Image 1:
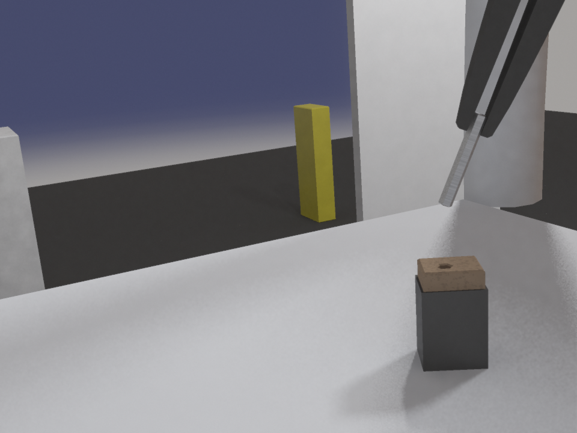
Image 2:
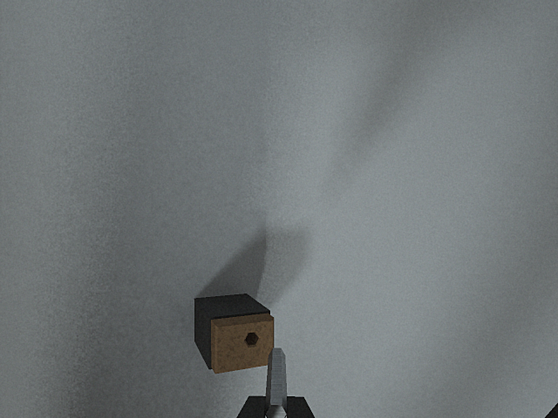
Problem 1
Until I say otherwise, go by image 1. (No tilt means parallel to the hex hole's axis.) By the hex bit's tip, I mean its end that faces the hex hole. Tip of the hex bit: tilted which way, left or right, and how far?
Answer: 22° to the left
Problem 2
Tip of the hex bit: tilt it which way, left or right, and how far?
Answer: 22° to the right
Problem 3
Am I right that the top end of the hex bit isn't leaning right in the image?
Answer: No
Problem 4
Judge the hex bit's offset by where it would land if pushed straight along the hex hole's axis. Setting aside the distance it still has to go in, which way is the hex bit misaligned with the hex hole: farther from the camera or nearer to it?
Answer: Nearer
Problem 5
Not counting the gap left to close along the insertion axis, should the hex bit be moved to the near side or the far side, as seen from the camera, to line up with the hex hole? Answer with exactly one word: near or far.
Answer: far
